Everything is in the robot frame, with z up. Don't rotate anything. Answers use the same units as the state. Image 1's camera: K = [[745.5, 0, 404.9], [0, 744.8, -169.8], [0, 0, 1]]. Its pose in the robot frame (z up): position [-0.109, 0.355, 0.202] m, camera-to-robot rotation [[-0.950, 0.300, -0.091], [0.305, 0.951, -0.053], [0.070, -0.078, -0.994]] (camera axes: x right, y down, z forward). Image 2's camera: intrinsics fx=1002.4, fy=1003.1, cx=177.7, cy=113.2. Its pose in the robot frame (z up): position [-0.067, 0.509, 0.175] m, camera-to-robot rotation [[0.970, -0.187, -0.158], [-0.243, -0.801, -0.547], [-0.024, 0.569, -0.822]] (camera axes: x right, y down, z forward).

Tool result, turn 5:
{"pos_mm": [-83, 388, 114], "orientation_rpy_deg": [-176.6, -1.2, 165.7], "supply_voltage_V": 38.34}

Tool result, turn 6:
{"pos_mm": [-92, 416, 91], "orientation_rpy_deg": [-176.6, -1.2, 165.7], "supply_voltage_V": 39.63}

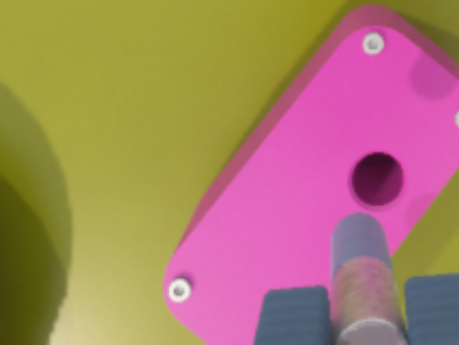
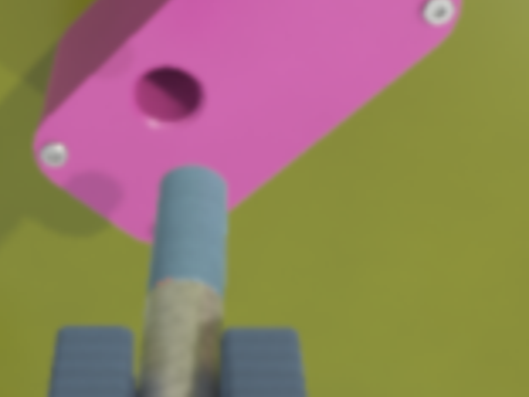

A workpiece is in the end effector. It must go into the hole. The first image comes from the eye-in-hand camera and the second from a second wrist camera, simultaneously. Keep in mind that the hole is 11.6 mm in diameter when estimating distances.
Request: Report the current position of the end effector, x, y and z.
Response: [-92, 416, 91]
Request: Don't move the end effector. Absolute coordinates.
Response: [-92, 416, 91]
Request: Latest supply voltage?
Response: 39.63 V
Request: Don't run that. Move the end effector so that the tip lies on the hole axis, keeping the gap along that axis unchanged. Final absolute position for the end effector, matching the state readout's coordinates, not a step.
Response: [-97, 416, 91]
